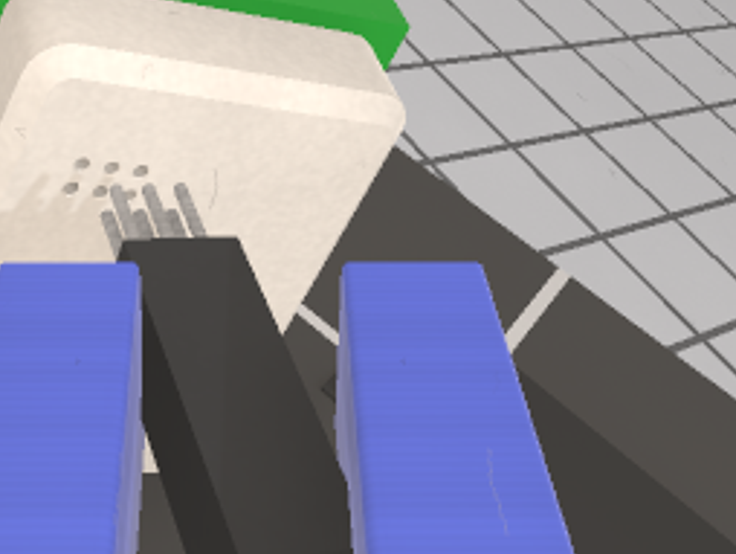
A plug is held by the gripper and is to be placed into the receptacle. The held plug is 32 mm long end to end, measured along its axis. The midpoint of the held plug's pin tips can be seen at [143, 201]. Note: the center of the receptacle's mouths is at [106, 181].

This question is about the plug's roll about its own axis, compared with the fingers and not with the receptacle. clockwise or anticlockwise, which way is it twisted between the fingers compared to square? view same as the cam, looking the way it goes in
clockwise

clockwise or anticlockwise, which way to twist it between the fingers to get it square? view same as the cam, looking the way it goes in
anticlockwise

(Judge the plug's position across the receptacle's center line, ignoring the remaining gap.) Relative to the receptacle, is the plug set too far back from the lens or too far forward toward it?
Too far forward toward the lens, 4.3 mm.

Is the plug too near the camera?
Yes

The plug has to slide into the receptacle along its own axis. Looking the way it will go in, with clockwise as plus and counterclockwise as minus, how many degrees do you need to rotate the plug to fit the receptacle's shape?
+7°

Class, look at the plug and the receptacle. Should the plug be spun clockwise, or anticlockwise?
clockwise

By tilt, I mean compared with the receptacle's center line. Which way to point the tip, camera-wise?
Away from the camera.

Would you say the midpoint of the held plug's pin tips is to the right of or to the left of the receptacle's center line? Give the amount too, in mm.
Right, 2.2 mm
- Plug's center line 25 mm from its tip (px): [256, 491]
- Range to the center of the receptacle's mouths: 12.1 cm
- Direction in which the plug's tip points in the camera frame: [-0.33, -0.55, 0.77]
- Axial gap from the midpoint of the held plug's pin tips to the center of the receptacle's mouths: 7.3 mm
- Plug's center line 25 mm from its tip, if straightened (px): [236, 492]
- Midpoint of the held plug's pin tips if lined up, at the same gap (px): [126, 249]
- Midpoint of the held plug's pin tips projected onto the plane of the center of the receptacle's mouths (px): [122, 134]
